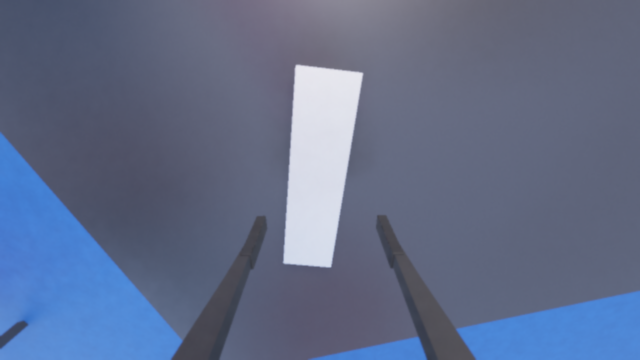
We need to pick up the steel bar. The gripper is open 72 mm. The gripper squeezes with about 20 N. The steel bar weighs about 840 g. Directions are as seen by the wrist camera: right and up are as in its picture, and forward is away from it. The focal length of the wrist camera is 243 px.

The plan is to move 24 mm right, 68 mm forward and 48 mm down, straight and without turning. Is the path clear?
No.

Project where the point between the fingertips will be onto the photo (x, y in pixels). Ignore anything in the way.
[346, 260]

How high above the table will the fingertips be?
9 mm

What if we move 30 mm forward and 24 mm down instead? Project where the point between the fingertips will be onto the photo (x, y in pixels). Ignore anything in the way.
[321, 246]

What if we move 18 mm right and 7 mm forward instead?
[347, 220]

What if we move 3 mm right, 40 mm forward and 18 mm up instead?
[325, 191]

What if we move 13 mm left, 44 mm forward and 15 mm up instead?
[305, 194]
